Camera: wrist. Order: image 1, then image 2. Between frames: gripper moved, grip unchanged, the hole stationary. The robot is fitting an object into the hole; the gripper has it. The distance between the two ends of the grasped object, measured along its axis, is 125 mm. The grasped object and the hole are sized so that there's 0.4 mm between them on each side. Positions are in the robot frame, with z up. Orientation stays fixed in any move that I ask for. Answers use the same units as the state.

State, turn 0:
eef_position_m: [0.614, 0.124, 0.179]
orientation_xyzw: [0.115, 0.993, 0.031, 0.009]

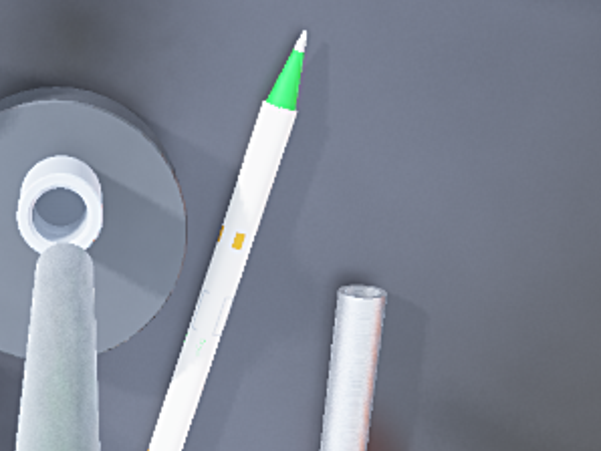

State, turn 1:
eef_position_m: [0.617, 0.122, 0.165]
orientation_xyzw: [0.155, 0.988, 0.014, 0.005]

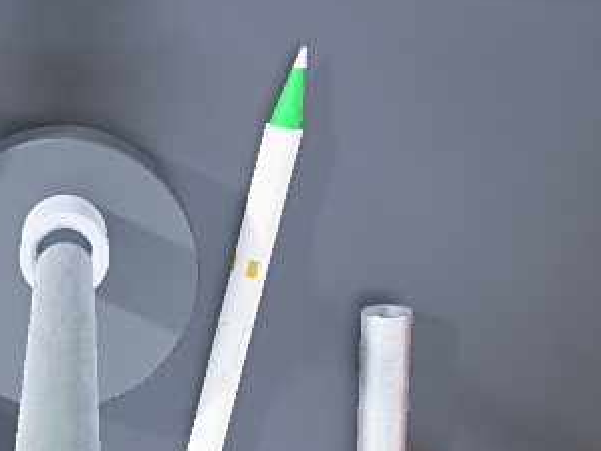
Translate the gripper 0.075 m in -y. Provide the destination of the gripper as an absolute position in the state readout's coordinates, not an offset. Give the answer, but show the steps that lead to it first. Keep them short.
Now at [0.617, 0.122, 0.165]
Move by [0.000, -0.075, 0.000]
x: 0.617 + 0.000 = 0.617
y: 0.122 - 0.075 = 0.047
z: 0.165 + 0.000 = 0.165
Final answer: [0.617, 0.047, 0.165]
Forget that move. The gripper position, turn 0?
[0.614, 0.124, 0.179]
